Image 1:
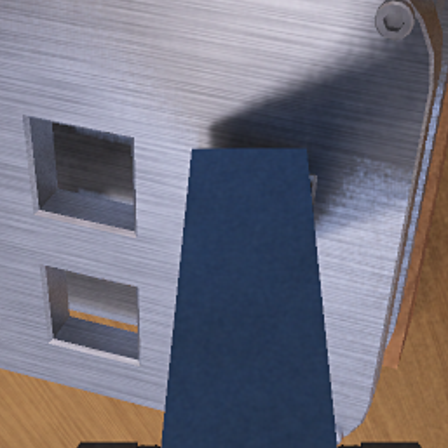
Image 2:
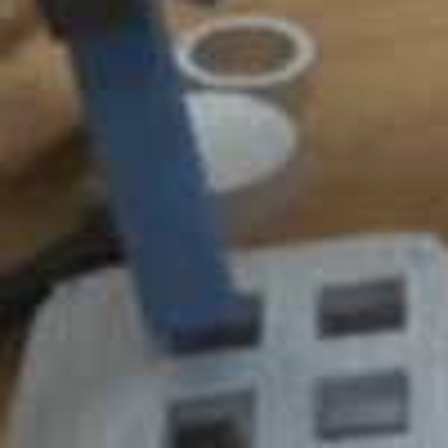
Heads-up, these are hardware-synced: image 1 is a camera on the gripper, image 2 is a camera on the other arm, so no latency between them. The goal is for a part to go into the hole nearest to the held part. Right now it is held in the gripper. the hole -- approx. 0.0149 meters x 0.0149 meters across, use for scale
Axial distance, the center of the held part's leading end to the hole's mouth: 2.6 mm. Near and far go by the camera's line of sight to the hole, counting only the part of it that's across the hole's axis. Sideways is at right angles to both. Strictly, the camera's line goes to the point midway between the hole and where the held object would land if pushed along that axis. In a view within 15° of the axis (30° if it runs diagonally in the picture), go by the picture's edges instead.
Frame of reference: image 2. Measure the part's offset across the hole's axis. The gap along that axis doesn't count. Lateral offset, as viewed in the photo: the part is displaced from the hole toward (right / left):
Left

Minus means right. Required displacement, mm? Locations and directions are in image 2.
-3.9 mm

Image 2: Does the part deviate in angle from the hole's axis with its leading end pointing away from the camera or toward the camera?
toward

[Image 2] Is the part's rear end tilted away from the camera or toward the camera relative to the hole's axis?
away

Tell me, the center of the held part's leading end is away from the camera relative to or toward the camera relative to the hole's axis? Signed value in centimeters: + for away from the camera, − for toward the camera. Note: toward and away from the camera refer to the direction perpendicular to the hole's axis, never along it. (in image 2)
0.10

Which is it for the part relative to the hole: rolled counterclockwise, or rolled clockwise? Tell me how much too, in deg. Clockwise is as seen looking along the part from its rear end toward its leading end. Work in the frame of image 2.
counterclockwise, 4 deg
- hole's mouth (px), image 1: [253, 215]
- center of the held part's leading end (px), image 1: [249, 199]
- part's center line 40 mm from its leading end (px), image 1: [249, 403]
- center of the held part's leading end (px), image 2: [193, 314]
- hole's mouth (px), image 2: [219, 322]
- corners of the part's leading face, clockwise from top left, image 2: [158, 307], [236, 291], [230, 321], [148, 338]
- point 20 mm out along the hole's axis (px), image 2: [193, 231]
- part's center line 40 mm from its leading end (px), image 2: [133, 95]
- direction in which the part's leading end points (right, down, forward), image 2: [0.22, 0.91, 0.36]
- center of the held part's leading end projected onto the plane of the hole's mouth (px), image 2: [196, 325]
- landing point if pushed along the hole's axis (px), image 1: [254, 189]
